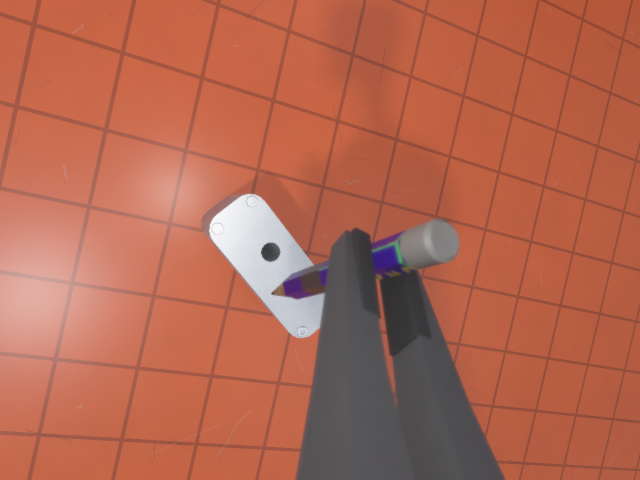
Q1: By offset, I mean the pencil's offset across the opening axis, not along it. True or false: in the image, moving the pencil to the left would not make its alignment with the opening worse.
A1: False
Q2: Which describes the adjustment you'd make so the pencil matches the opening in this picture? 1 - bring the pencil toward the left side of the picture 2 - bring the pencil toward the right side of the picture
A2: 2
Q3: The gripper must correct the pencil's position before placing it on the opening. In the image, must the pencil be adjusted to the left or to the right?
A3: To the right
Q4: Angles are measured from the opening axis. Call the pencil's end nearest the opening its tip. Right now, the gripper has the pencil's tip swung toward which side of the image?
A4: Left
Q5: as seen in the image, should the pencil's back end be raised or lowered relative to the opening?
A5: it should be lowered.
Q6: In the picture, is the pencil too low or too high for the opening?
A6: It's too low in the picture.
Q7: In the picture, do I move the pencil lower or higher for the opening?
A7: Move it higher in the picture.
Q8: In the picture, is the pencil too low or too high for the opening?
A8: It's too low in the picture.
